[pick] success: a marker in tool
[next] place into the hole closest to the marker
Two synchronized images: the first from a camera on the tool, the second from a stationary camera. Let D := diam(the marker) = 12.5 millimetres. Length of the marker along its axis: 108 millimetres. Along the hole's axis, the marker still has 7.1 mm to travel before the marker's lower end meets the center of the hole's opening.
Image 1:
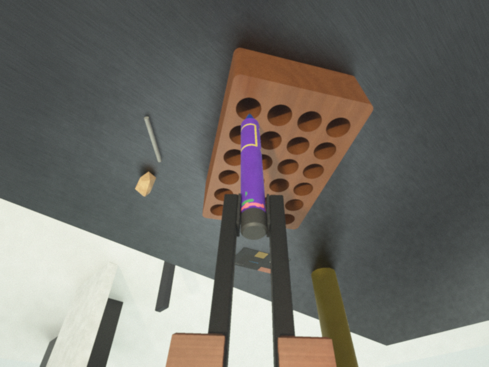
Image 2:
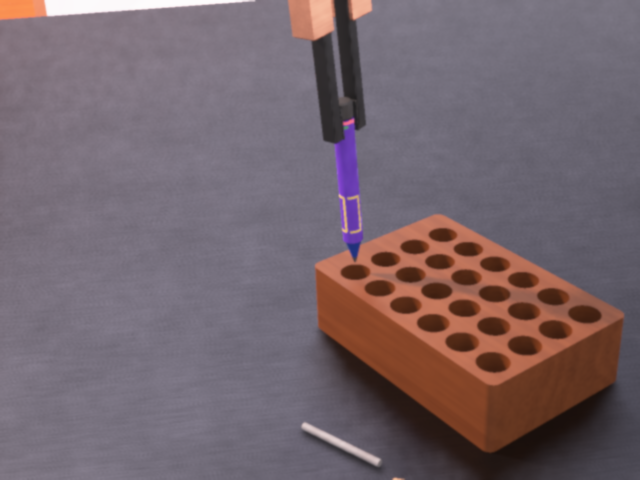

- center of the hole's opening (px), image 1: (248, 109)
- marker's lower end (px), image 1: (249, 113)
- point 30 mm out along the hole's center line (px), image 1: (249, 133)
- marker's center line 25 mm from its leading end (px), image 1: (250, 132)
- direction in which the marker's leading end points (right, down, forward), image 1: [-0.01, -0.68, 0.73]
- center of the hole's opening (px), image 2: (355, 272)
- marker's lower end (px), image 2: (355, 261)
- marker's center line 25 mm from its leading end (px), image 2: (352, 226)
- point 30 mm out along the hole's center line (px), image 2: (354, 230)
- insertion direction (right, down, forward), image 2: [0.04, 0.87, 0.50]
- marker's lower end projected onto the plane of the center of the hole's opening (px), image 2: (355, 271)
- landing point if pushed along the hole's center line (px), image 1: (249, 108)

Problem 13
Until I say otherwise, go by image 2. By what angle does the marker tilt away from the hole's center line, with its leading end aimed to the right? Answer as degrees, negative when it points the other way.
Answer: +3

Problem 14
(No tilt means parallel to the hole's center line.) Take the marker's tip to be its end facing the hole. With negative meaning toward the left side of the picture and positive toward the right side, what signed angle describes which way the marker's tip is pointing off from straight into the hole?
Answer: +3°

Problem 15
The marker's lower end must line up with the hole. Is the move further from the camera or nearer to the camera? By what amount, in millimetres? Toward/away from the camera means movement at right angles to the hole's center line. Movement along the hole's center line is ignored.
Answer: 0.7 mm nearer

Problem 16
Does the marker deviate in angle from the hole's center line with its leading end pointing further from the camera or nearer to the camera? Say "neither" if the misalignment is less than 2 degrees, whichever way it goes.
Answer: neither

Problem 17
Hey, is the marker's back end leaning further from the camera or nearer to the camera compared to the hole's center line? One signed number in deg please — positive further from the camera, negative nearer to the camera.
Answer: +1
